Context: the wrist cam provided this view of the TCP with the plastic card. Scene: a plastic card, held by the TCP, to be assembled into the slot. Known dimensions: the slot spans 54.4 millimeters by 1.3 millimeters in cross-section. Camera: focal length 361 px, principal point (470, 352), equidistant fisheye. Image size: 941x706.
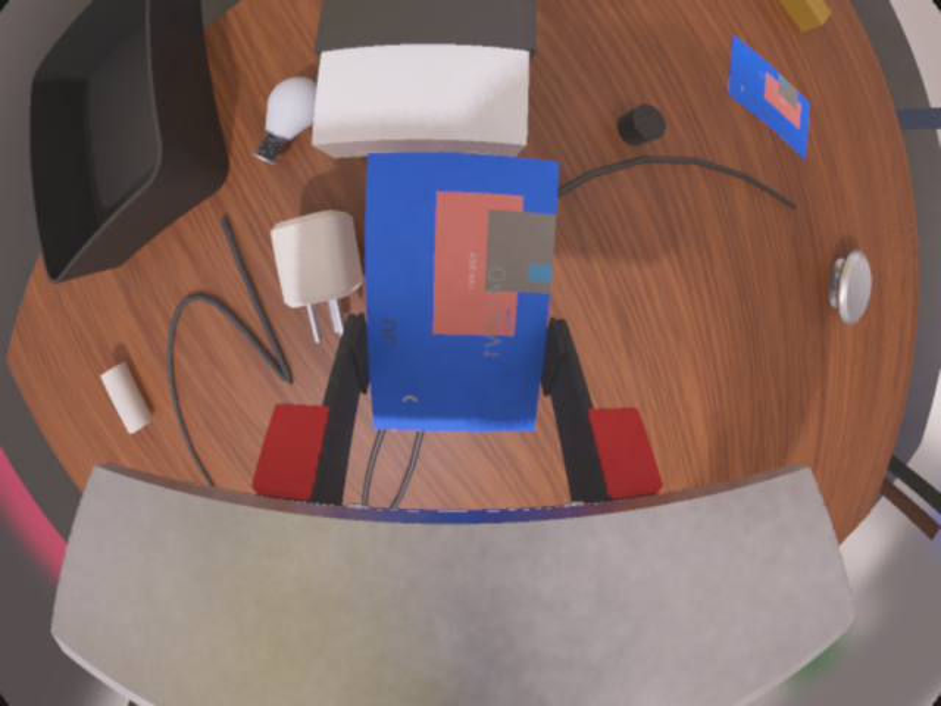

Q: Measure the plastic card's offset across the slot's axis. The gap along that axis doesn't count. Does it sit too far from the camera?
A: No.
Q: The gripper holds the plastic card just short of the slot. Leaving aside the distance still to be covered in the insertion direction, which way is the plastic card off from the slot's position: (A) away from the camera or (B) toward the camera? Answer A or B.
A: B
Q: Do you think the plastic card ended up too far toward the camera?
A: Yes
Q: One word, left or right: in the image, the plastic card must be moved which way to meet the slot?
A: left
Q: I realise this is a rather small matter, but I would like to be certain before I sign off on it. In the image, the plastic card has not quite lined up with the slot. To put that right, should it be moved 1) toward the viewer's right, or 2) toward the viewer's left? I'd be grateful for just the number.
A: 2
